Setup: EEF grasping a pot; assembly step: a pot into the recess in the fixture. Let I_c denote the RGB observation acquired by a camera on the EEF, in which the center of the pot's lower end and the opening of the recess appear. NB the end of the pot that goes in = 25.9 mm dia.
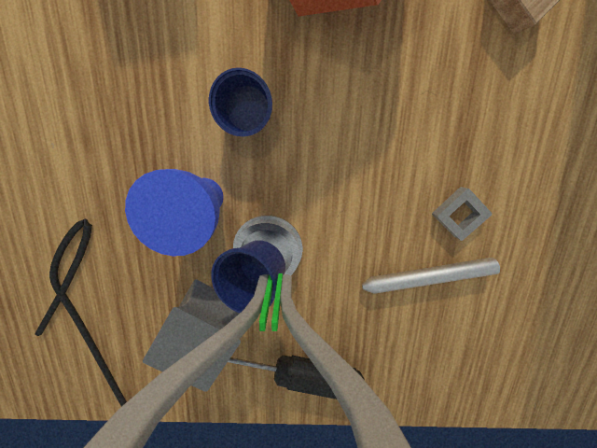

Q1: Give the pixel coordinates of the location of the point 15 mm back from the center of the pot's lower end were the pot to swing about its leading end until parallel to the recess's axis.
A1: (257, 278)
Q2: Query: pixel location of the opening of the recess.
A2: (266, 255)
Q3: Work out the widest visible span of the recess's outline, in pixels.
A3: 53
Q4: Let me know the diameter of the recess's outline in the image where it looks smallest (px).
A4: 48
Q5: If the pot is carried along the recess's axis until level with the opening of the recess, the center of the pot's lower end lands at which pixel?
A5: (267, 245)
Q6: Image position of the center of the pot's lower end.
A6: (261, 263)
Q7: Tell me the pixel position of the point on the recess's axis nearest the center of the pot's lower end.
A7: (260, 275)
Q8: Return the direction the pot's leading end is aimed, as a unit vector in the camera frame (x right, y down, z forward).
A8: [0.29, -0.25, 0.92]
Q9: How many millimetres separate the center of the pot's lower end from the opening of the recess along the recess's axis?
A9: 26.9 mm
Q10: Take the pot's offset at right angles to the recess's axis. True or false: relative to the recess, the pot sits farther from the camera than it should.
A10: False
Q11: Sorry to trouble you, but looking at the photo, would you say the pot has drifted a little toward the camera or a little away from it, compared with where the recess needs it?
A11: toward
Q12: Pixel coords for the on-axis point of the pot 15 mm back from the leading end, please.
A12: (248, 277)
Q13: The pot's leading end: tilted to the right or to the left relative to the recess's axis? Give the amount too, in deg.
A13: 16° right
